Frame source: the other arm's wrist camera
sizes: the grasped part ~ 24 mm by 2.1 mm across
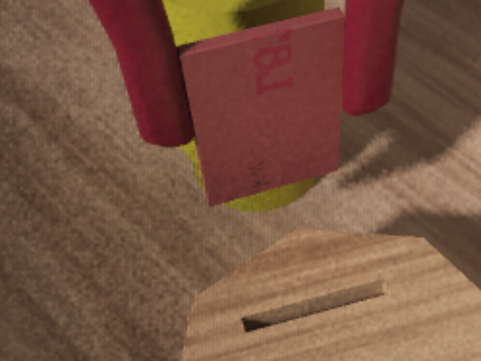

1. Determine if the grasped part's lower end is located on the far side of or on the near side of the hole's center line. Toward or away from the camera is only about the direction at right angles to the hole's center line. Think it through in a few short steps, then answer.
Bottom at (273, 184), hole at (316, 305)
Gap along the axis ≈ 1.5 mm
Pushed straight in, it lands at (273, 190)
Its miss has a component of 118.0 px to the far side
Scale that way ≈ 4.78 px/mm
Offset = 118.0 / 4.78 = 24.7 mm
So: Far side
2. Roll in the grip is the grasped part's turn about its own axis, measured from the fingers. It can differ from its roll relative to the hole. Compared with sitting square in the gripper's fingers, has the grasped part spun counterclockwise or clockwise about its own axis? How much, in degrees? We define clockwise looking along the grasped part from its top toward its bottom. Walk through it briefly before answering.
Across its bottom, its midline runs from (208, 203) to (336, 166)
Square in the fingers, that would run from (206, 197) to (338, 172)
So it's rolled about 7° counterclockwise
So: 7° counterclockwise
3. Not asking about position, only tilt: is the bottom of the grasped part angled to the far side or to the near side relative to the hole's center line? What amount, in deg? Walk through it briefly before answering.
Bottom at (273, 184)
30 mm back along its center line: (262, 42)
If it were straight, that would be at (256, 42)
The difference has a component of 0.3 px to the far side
At about 5.02 px/mm, that's 0.3 / 5.02 = 0.1 mm
Its top leans asin(0.1 / 30) = 0° that way
So: 0°
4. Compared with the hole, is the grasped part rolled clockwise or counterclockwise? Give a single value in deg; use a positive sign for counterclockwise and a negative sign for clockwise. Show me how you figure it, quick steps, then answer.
Across its bottom, its midline runs from (208, 203) to (336, 166)
Matched to the hole, that would run from (206, 199) to (337, 170)
So it's rolled about 4° counterclockwise
So: 4
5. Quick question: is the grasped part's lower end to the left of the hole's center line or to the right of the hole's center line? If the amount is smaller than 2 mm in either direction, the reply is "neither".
Left
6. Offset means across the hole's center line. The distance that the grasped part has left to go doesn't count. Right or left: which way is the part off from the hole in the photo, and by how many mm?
Left, 5.4 mm
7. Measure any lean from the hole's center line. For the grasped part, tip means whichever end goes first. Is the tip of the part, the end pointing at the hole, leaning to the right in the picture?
No
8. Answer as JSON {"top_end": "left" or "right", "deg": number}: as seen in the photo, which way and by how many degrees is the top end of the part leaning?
{"top_end": "right", "deg": 2}
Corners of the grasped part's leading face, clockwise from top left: (206, 198), (333, 162), (338, 171), (209, 207)
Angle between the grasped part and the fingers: 0°
